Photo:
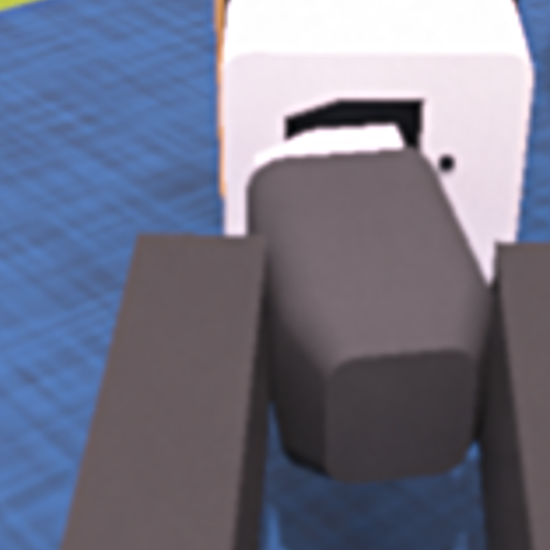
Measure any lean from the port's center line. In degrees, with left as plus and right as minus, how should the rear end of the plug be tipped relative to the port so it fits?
+9.0°
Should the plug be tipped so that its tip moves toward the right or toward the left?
Its tip should move toward the right.
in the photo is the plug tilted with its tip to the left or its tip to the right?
left
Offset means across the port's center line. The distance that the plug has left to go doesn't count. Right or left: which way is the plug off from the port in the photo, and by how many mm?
Left, 3 mm
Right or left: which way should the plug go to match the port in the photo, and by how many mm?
Right, 3 mm
